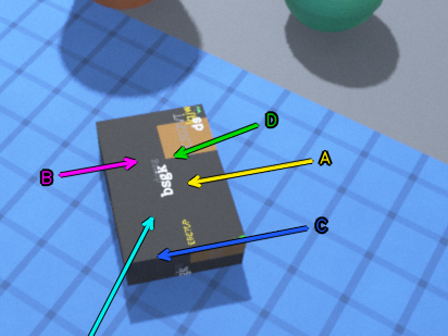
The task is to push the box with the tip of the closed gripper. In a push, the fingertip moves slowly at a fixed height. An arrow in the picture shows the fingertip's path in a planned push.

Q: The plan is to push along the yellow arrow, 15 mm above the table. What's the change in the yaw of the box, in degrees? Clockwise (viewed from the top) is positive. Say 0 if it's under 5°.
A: 0
